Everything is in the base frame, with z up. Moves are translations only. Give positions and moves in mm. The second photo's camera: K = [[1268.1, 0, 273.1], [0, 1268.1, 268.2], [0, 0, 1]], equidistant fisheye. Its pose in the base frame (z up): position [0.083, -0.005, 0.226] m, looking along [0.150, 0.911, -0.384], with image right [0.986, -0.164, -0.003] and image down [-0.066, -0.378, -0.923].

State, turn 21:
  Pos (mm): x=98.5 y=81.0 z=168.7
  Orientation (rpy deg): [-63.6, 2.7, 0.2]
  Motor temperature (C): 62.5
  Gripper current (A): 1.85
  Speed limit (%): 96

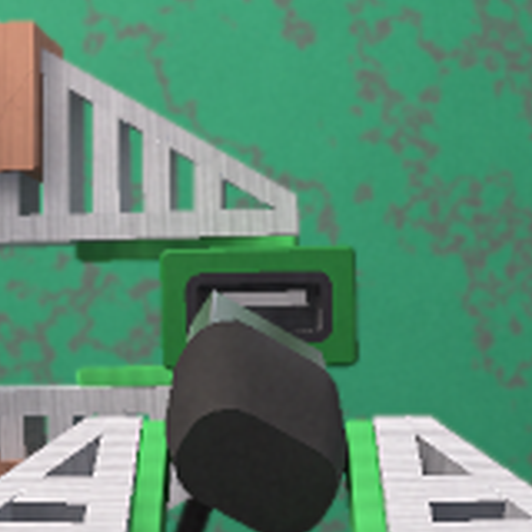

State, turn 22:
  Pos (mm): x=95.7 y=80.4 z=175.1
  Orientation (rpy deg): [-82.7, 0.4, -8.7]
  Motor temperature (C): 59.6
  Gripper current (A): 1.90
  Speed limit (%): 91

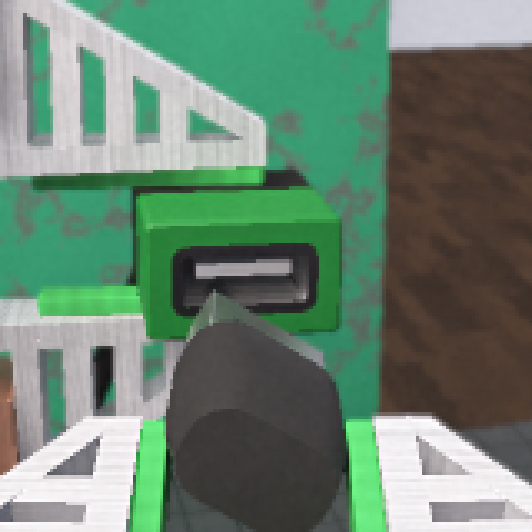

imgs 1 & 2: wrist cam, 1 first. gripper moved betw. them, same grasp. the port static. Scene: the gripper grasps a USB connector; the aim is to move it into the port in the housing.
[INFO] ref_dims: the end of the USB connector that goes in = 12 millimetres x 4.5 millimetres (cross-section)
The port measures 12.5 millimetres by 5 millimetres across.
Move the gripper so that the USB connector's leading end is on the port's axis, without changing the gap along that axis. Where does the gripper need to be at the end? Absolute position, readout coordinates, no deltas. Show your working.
Now at x=95.7 y=80.4 z=175.1
Move by x=0.3 y=0.3 z=3.1
x: 95.7 + 0.3 = 96.0
y: 80.4 + 0.3 = 80.7
z: 175.1 + 3.1 = 178.2
=> x=96.0 y=80.7 z=178.2
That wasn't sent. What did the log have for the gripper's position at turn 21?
x=98.5 y=81.0 z=168.7
